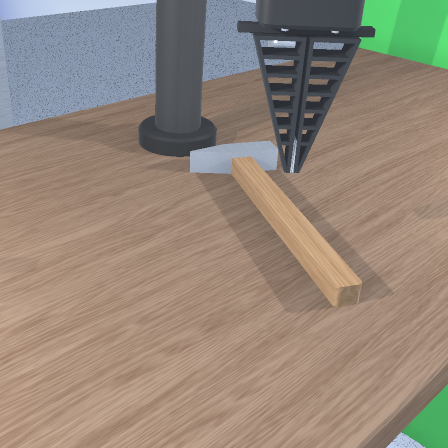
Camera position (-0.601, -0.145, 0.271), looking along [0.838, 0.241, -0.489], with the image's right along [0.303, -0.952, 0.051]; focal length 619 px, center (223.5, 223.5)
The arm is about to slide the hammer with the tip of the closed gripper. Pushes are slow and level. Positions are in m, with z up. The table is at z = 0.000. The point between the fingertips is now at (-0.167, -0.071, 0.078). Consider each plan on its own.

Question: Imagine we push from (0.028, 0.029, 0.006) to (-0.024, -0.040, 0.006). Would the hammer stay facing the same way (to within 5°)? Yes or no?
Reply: No

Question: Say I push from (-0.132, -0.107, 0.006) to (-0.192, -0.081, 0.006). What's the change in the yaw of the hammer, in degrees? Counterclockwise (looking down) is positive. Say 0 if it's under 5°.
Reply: -14

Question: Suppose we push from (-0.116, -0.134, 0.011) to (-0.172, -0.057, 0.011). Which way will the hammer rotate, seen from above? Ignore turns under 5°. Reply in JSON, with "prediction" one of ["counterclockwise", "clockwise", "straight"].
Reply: {"prediction": "clockwise"}

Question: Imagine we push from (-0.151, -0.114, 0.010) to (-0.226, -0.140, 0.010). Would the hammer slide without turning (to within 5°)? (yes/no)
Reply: yes
